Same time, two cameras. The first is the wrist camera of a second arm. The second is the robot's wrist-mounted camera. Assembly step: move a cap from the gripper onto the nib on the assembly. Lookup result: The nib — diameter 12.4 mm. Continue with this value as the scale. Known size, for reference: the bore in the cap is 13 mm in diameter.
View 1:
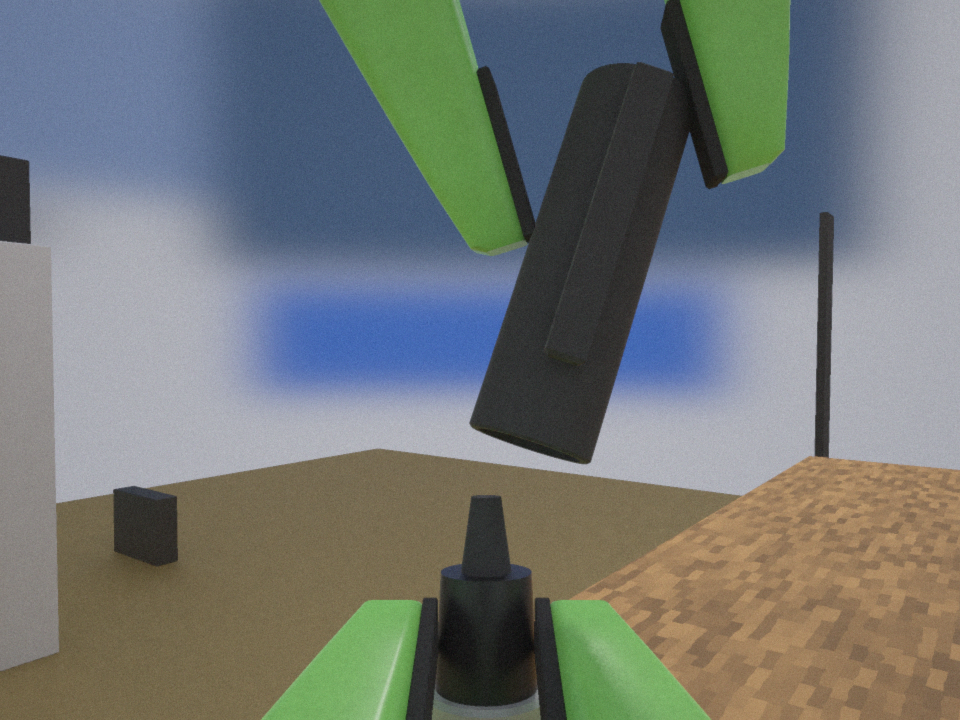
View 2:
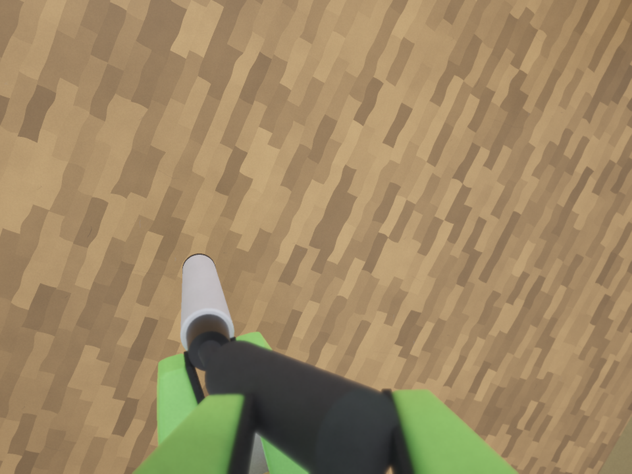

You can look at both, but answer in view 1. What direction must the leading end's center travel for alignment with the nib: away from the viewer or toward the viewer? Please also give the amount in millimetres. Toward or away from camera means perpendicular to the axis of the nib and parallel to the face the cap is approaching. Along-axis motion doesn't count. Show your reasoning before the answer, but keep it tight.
View 1: leading end at [528, 445], nib at [486, 496]
View 2: leading end at [236, 373], nib at [211, 365]
Let g be the gap along the axis, d the offset away from view 1's camera, and s the offset to the right in view 1
s ≈ 5.2 mm
In view 1 it looks 6.1 mm out along the axis: 0.99 g + 0.1 d = 6.1
In view 2 it looks 2.9 mm out along the axis: 0.39 g - 0.92 d - 0.08 s = 2.9
Solving: g = 6.3 mm, d = -1.0 mm
Answer: away, 1.0 mm
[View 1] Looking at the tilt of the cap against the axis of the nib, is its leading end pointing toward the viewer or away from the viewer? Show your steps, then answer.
If it were straight, the cap would be seen about 88° from end-on
It's seen about 94° from end-on
Its back end leans 94 - 88 = 6° away from the viewer, so its leading end points toward the viewer
Answer: toward
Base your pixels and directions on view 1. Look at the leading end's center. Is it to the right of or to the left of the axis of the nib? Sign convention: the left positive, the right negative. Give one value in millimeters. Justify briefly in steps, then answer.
Leading end at [528, 445], nib at [486, 496]
Gap along the axis ≈ 6.3 mm
Pushed straight on, it lands at [528, 497]
Its miss has a component of 42.7 px to the right
Scale that way ≈ 8.19 px/mm
Offset = 42.7 / 8.19 = 5.2 mm
Answer: -5.2
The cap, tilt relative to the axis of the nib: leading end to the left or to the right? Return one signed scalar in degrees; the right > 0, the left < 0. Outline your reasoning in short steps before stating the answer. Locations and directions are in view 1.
Leading end at [528, 445]
30 mm back along its center line: [598, 223]
If it were straight, that would be at [527, 204]
The difference has a component of 72.7 px to the right
At about 7.88 px/mm, that's 72.7 / 7.88 = 9.2 mm
Its back end leans asin(9.2 / 30) = 18° that way, so its leading end points to the left
Answer: -18
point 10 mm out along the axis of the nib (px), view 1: [486, 414]
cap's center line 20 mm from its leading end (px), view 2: [274, 394]
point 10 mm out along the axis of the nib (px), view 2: [214, 382]
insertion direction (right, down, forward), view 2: [-0.28, -0.14, 0.95]
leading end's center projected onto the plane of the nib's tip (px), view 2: [233, 362]
